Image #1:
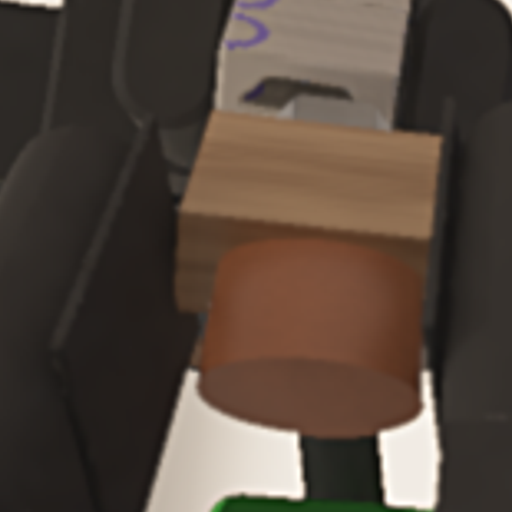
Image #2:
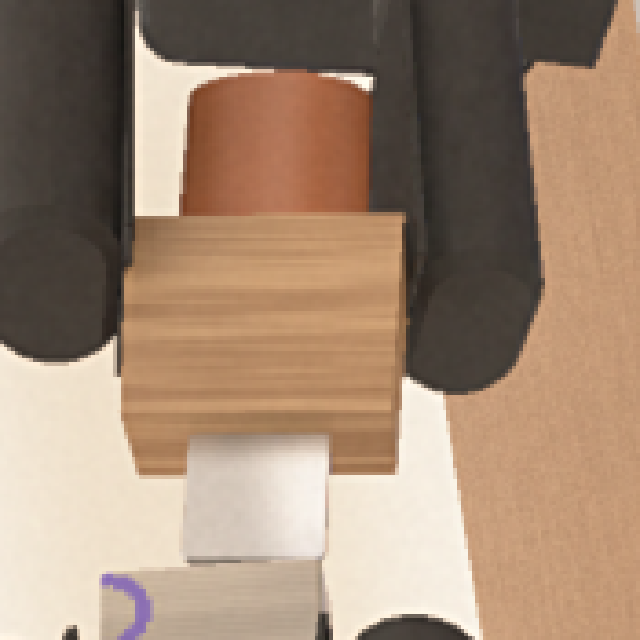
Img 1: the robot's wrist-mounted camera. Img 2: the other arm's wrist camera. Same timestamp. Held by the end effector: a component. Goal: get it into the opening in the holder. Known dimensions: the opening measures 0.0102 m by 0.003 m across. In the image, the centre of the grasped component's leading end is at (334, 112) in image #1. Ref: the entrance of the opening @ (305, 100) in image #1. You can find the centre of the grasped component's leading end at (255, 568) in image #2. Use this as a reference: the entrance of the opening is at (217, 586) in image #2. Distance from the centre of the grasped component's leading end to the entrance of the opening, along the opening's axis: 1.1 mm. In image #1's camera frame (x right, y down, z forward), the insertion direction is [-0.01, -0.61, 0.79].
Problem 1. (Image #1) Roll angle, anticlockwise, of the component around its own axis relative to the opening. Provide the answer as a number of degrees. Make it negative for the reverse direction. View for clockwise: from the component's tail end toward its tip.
+1
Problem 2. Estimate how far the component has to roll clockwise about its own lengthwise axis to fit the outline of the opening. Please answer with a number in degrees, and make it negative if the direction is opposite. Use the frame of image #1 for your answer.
+1
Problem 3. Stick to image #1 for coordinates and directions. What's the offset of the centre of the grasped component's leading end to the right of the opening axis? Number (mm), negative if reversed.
+2.5
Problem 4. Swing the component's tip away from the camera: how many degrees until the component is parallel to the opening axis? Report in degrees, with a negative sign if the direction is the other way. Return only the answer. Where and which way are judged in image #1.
-7
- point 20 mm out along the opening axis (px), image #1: (272, 239)
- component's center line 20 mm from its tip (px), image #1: (325, 228)
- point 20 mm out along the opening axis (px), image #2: (210, 325)
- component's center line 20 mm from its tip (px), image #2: (268, 329)
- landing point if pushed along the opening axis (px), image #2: (255, 583)
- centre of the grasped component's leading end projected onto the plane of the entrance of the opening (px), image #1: (336, 105)
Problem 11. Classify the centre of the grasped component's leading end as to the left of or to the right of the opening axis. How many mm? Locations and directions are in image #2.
right, 2.5 mm
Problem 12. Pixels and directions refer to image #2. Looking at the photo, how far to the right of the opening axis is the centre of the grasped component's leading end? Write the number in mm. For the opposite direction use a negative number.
+2.5
